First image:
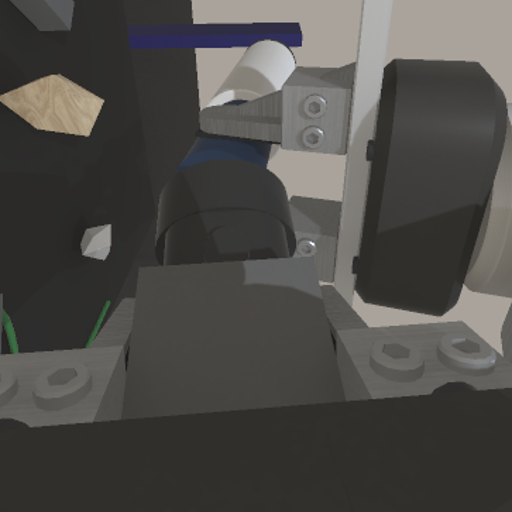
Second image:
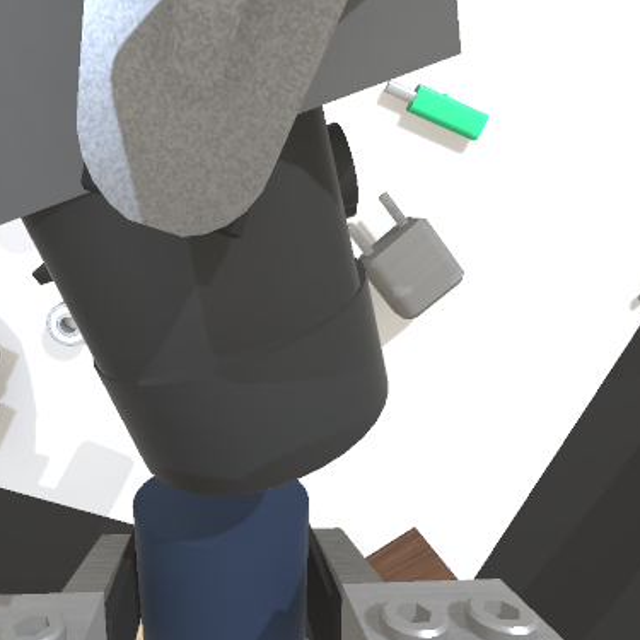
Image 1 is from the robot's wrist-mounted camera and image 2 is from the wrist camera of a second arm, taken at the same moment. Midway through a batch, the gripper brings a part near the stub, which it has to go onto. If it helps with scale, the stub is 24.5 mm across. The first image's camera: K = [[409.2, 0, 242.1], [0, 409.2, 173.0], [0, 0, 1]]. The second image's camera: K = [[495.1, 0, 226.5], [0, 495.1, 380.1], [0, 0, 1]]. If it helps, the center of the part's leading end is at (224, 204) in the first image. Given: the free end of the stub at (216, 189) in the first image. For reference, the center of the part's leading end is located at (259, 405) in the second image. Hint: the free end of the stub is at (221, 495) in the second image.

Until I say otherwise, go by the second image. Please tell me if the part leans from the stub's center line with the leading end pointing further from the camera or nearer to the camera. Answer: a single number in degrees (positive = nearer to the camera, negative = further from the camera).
-13.6

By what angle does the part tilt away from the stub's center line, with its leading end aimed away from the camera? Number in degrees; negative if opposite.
13.6

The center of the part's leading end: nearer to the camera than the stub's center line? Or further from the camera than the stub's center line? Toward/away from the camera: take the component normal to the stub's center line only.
Nearer

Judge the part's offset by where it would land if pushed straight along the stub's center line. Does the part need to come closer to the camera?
No.
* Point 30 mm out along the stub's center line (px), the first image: (187, 258)
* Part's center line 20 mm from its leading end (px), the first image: (228, 278)
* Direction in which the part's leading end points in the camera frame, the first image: [-0.07, -0.71, 0.70]
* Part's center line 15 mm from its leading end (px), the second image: (219, 294)
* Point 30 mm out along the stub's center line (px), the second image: (215, 278)
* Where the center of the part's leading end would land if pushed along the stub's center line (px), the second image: (259, 514)
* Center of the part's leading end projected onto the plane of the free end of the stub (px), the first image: (234, 174)

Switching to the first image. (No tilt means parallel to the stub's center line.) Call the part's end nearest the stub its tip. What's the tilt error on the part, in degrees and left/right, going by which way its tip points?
18.0° left

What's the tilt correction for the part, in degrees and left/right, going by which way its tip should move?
18.0° right

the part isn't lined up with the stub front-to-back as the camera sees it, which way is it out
forward, toward the camera

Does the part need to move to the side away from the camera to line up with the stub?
Yes

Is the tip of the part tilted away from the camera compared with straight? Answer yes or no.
no

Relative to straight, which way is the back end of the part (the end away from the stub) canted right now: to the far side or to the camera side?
Far side
